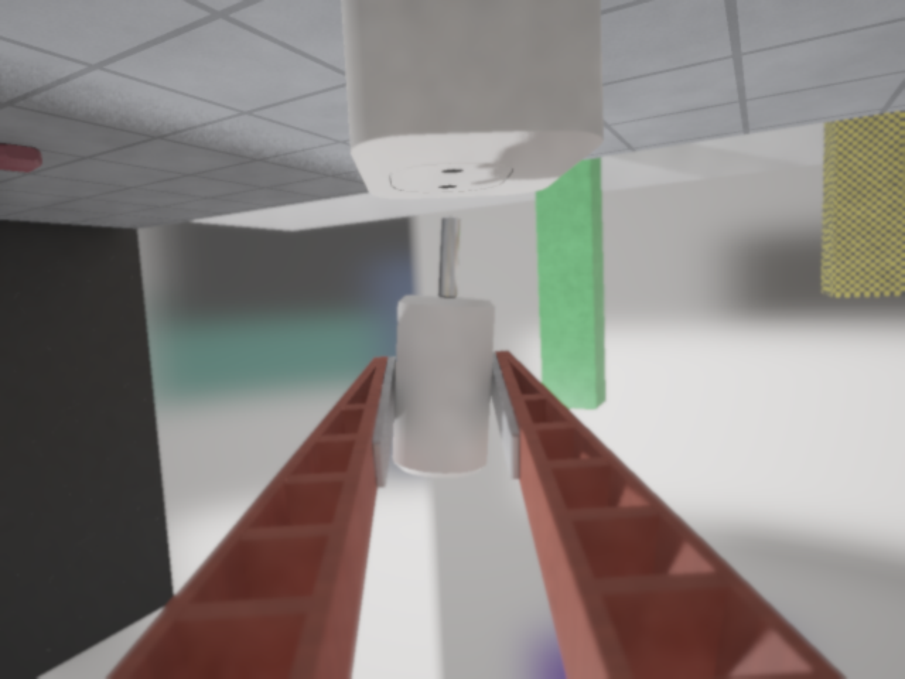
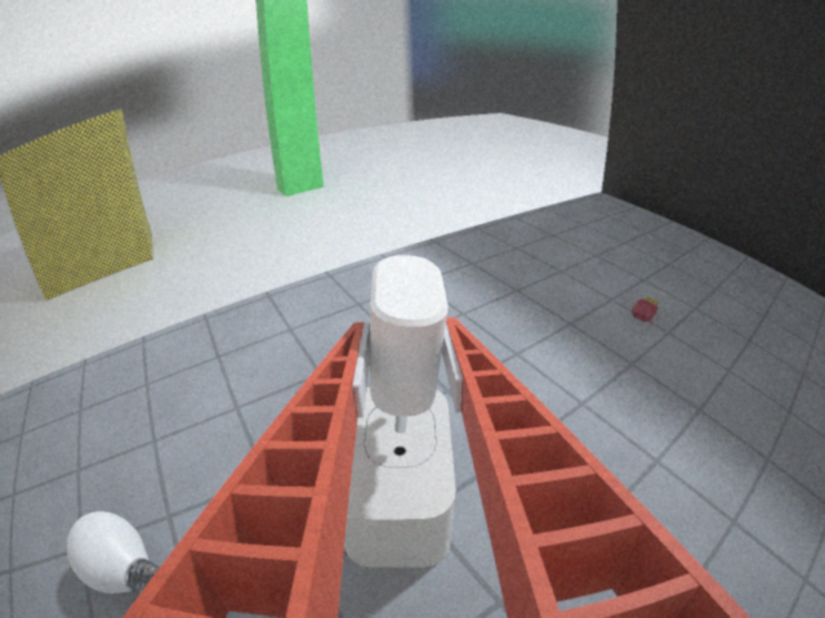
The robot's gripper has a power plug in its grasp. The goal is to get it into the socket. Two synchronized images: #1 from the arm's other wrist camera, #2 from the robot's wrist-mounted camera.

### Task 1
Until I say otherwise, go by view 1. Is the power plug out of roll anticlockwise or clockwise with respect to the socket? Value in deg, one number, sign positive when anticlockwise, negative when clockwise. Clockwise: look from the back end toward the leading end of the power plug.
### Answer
2

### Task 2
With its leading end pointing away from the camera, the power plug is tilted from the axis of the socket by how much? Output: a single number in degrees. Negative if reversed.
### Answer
0

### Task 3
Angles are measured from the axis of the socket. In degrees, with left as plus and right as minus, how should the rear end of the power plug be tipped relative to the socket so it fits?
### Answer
-5°

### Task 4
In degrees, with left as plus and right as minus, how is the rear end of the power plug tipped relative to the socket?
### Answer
+5°

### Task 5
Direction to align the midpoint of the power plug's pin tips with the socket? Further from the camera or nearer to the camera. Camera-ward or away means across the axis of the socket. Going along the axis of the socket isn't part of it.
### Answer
nearer

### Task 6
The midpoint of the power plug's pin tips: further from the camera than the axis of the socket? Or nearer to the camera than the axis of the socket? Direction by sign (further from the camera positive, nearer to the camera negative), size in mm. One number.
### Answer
3
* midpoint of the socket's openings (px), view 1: [449, 179]
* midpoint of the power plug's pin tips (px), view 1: [450, 221]
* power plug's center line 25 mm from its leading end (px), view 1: [445, 324]
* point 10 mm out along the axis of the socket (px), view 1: [451, 222]
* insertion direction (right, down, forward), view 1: [-0.05, -0.99, -0.09]
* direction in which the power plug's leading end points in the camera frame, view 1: [0.05, -0.99, -0.09]
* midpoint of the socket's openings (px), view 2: [400, 432]
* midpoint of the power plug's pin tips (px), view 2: [399, 411]
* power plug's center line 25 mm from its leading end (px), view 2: [402, 363]
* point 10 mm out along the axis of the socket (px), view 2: [398, 415]
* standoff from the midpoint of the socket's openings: 10 mm
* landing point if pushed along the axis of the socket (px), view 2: [400, 426]
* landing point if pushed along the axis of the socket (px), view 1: [448, 181]
